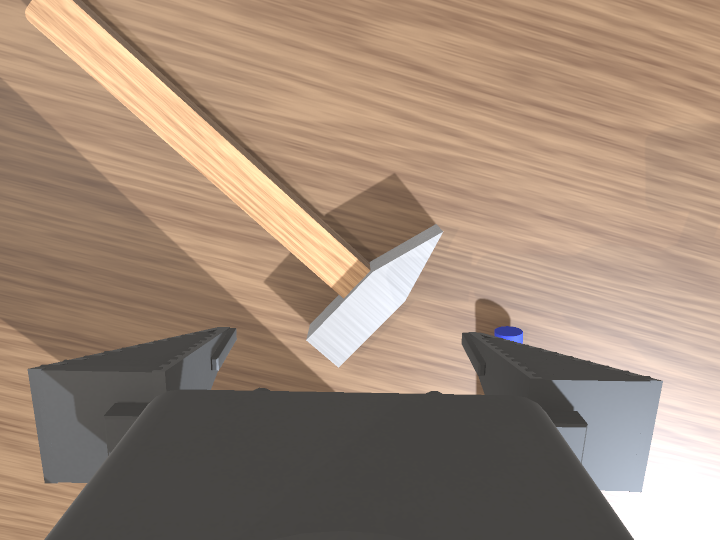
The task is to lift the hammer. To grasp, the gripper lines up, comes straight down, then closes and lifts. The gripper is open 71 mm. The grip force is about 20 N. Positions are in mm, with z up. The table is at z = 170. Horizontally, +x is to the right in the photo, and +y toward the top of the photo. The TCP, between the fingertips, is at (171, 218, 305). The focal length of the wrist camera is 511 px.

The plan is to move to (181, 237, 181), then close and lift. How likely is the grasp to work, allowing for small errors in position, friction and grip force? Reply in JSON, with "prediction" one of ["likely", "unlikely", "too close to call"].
{"prediction": "unlikely"}

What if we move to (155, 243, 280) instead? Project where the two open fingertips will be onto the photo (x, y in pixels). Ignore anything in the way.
(203, 238) and (406, 243)

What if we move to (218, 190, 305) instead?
(384, 411) and (597, 415)
